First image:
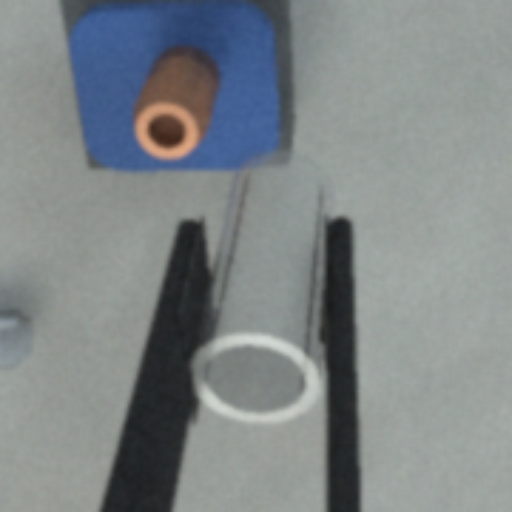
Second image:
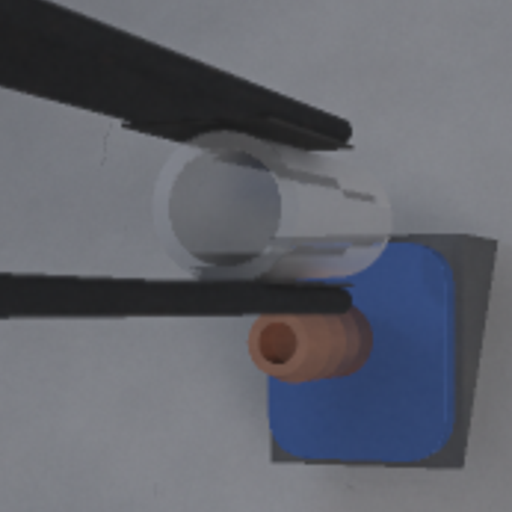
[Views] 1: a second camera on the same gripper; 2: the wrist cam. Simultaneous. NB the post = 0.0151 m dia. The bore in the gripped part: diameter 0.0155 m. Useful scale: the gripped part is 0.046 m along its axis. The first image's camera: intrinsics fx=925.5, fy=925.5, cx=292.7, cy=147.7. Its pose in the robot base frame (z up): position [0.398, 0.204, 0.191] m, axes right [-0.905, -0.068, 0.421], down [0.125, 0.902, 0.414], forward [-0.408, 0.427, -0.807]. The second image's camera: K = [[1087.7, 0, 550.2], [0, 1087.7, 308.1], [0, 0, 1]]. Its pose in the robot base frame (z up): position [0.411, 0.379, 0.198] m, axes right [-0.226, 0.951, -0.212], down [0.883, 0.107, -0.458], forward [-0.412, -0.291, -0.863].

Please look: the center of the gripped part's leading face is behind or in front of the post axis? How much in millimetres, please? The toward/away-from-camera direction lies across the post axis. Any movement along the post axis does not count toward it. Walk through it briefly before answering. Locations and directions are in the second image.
The second image: leading end at (336, 219), post at (277, 343)
The first image: leading end at (283, 192), post at (166, 131)
Let g be the gap along the axis, d the offset away from the second image's camera, and s the offset downward in the second image
s ≈ -22.3 mm
In the second image it looks -11.1 mm out along the axis: 0.47 g + 0.88 d + 0.11 s = -11.1
In the first image it looks 3.8 mm out along the axis: 0.49 g - 0.82 d + 0.3 s = 3.8
Solving: g = 2.6 mm, d = -11.2 mm
Answer: In front, 11.2 mm
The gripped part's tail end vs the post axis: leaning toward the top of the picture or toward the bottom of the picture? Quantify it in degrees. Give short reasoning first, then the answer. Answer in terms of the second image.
Leading end at (336, 219)
30 mm back along its center line: (271, 212)
If it were straight, that would be at (247, 202)
The difference has a component of 8.9 px toward the bottom of the picture
At about 6.86 px/mm, that's 8.9 / 6.86 = 1.3 mm
Its tail end leans asin(1.3 / 30) = 2° that way, so its leading end points toward the top of the picture
Answer: Down, 2 degrees
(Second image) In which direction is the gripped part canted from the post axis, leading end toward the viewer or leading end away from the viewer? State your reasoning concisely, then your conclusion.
If it were straight, the gripped part would be seen about 25° from end-on
It's seen about 18° from end-on
Its tail end leans 25 - 18 = 7° toward the viewer, so its leading end points away from the viewer
Answer: Away
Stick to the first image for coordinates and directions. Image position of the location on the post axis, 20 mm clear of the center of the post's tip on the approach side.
(147, 185)
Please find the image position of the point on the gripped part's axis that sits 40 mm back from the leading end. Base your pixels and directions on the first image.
(259, 349)
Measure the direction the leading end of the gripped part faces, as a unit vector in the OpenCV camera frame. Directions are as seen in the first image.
[0.08, -0.58, 0.81]
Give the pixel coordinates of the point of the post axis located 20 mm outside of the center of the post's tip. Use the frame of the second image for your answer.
(217, 346)
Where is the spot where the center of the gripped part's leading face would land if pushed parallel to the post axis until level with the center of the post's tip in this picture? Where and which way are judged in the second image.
(342, 220)
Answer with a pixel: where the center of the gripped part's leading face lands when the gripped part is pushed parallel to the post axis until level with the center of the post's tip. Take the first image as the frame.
(283, 186)
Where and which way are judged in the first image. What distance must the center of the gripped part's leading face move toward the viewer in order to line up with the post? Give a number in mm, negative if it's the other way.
6.4
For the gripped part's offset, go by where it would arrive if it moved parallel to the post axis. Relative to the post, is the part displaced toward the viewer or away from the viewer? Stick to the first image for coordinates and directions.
Away from the viewer
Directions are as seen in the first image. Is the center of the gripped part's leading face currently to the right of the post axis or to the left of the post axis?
Right
